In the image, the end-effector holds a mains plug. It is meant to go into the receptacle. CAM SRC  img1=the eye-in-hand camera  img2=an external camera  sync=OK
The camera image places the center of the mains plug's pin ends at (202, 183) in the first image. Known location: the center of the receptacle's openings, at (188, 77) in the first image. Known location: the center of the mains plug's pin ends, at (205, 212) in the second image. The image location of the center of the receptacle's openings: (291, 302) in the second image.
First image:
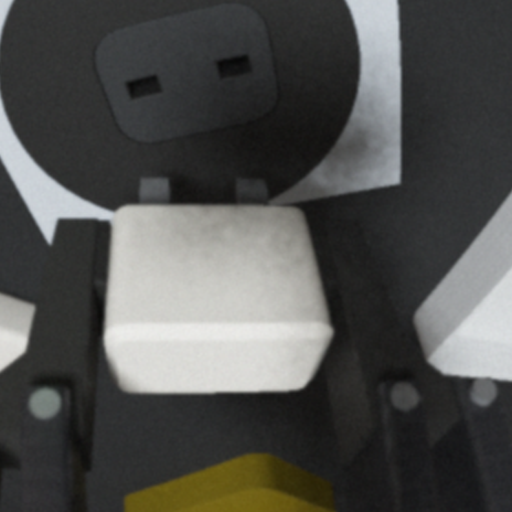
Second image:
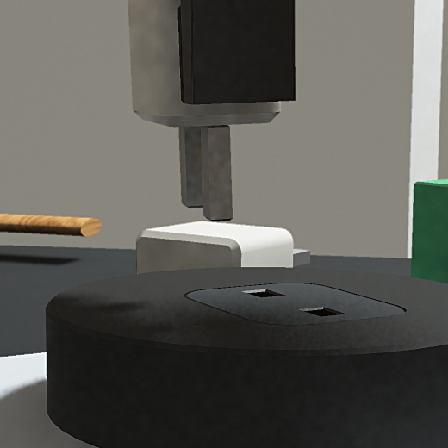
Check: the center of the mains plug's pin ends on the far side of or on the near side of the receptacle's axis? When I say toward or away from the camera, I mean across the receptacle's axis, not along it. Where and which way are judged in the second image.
near side

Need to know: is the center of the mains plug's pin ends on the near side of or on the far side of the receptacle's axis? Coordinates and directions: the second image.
near side

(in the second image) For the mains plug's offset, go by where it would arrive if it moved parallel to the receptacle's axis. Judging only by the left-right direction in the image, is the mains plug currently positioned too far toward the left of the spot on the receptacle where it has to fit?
Yes

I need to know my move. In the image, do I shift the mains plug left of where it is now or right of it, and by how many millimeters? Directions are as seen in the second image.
Right of it, 16.6 mm

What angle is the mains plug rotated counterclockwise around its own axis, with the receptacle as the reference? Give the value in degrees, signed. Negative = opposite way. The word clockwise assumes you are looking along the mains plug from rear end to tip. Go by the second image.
-16

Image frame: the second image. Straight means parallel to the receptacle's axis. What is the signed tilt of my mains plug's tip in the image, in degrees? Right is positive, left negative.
2°

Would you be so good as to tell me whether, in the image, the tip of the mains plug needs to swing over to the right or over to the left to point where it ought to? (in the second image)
It needs to swing 2° over to the left.

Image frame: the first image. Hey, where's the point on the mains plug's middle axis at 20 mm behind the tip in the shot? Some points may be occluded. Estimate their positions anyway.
(208, 247)

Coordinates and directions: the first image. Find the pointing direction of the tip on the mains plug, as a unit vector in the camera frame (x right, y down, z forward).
[0.00, -0.77, 0.64]

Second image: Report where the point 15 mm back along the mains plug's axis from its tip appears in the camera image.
(202, 132)

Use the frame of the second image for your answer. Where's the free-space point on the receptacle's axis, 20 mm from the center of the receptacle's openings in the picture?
(293, 200)

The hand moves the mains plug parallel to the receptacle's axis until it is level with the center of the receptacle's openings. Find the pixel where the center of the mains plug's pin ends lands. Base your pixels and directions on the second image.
(205, 307)

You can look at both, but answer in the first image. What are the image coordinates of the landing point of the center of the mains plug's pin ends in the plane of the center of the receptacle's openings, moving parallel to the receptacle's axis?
(197, 139)

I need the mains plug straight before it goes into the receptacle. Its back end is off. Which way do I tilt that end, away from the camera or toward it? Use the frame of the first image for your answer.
Toward the camera.

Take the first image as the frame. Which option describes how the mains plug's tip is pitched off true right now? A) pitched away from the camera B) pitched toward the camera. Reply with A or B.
B
